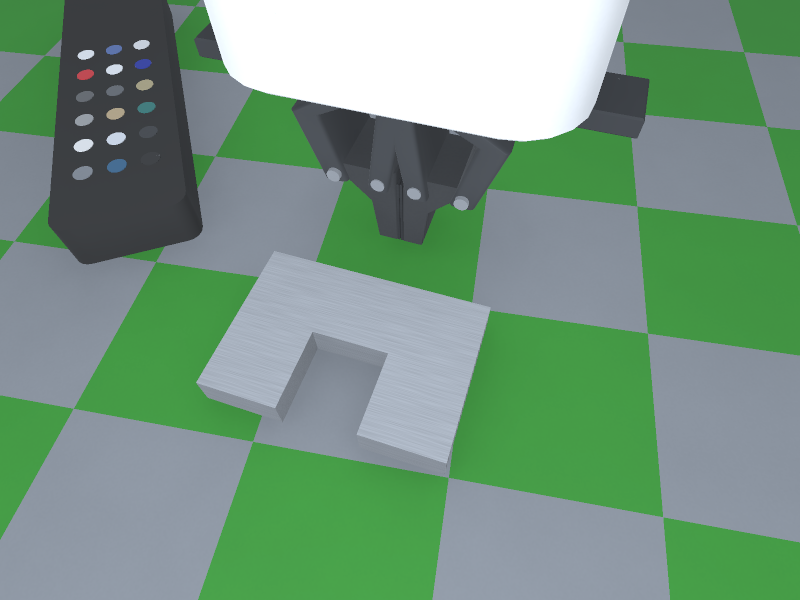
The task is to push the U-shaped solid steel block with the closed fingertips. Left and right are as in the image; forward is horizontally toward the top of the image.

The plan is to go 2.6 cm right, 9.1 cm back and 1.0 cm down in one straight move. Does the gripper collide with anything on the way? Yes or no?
Yes
